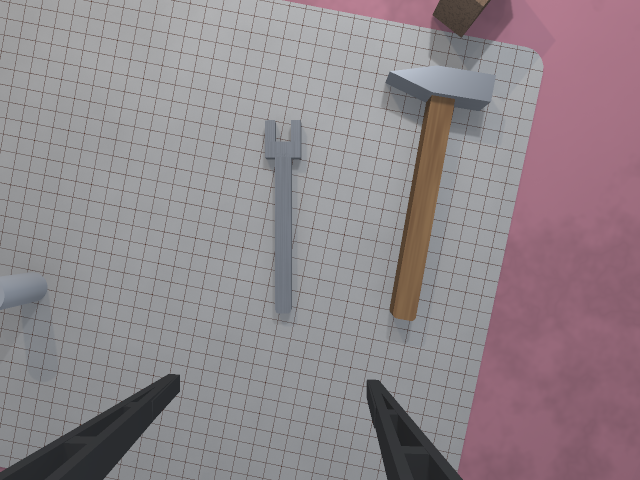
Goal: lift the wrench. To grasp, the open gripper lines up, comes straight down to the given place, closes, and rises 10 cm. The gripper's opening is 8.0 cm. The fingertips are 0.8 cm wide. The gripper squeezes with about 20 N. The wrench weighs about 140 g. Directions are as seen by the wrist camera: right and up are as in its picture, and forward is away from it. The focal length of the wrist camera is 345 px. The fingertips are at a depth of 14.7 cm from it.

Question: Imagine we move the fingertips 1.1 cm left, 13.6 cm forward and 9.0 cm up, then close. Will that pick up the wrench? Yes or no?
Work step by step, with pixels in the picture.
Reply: Open fingertips: [233, 205] and [330, 207]
Their height above the table: 0.3 cm
Way in: clear.
The fingers overlap it by 0.5 cm from their tips.
Width at the pads: 1.2 cm
Once gripped, the pads press on it head-on.
Weight: about 140 g
Center of mass: [283, 208], 0.2 cm horizontally from the middle of where it's gripped
The pads can hold that.
Answer: Yes
